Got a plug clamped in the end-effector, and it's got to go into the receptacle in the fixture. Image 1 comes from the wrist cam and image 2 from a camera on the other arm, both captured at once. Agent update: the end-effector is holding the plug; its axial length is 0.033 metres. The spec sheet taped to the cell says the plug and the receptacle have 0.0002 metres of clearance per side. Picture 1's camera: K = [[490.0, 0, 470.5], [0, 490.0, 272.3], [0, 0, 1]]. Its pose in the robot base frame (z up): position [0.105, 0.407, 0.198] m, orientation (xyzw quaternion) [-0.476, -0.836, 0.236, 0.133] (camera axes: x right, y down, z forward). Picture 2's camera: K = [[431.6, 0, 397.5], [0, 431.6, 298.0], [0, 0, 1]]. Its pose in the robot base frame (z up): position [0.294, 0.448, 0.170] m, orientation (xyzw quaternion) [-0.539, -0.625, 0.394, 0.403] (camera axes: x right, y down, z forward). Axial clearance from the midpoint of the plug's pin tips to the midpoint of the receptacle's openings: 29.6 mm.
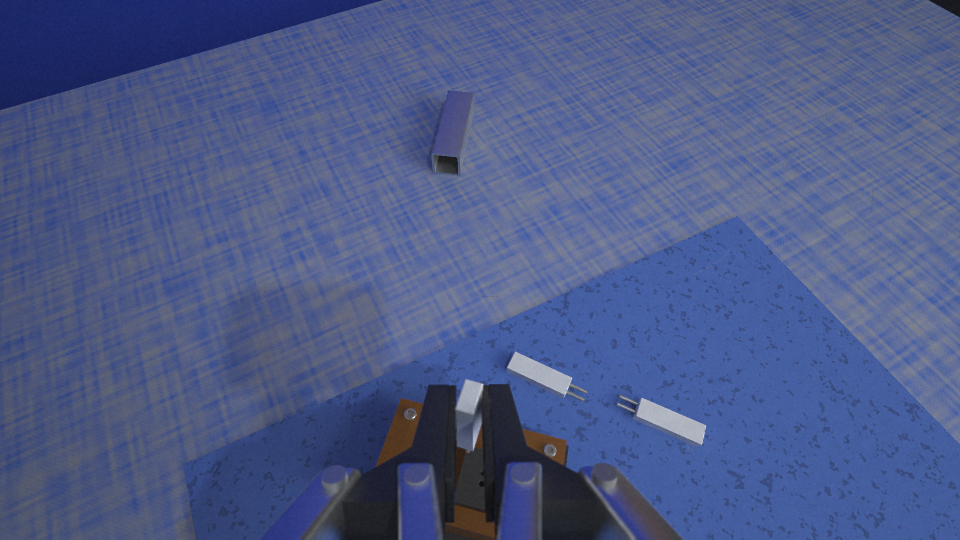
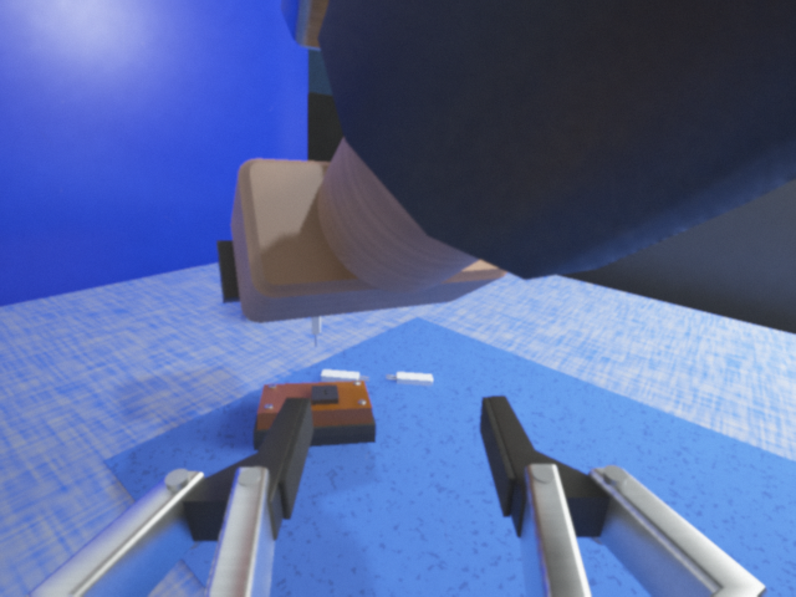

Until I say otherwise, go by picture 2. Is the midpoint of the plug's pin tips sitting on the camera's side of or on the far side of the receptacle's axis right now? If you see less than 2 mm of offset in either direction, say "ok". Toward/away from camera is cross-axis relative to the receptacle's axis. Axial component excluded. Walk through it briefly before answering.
Picture 2: tip at (316, 345), receptacle at (324, 392)
Picture 1: tip at (469, 444), receptacle at (482, 478)
Let g be the gap along the axis, d the offset away from picture 2's camera, and s the offset to the right in picture 2
s ≈ -5.2 mm
In picture 2 it looks 26.2 mm out along the axis: 0.9 g + 0.43 d = 26.2
In picture 1 it looks 8.1 mm out along the axis: 0.29 g + 0.95 d - 0.09 s = 8.1
Solving: g = 29.6 mm, d = -1.0 mm
So: ok

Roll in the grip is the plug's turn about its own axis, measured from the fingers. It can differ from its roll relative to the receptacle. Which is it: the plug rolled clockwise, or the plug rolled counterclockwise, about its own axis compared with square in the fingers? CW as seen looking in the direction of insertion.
Clockwise

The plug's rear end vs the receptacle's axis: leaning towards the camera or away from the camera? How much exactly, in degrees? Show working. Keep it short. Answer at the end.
If it were straight, the plug would be seen about 70° from end-on
It's seen about 69° from end-on
Its rear end leans 70 - 69 = 1° towards the camera, so its tip points away from the camera
So: Towards, 1°

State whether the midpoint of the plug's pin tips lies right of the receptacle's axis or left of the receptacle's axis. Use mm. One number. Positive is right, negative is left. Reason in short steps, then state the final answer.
Tip at (316, 345), receptacle at (324, 392)
Gap along the axis ≈ 29.6 mm
Pushed straight in, it lands at (315, 393)
Its miss has a component of 9.0 px left
Scale that way ≈ 1.73 px/mm
Offset = 9.0 / 1.73 = 5.2 mm
So: -5.2

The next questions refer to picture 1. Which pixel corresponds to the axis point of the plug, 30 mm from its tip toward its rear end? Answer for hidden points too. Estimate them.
(469, 401)

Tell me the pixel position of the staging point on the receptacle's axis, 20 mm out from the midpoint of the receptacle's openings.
(486, 457)

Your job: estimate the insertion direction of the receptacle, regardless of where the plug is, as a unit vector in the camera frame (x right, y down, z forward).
[-0.03, 0.64, 0.77]

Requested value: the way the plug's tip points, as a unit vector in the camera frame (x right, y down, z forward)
[0.00, 0.62, 0.79]

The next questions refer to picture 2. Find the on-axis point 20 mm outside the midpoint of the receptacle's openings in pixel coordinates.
(325, 360)

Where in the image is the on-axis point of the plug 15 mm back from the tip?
(315, 320)

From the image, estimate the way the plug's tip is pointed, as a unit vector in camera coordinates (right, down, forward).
[-0.03, 0.96, 0.26]

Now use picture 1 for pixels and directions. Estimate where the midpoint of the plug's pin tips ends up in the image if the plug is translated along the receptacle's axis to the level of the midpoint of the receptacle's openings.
(466, 477)

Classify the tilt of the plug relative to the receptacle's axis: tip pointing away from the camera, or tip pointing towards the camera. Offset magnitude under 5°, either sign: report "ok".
ok

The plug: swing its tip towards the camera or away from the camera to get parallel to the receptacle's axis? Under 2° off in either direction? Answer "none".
none
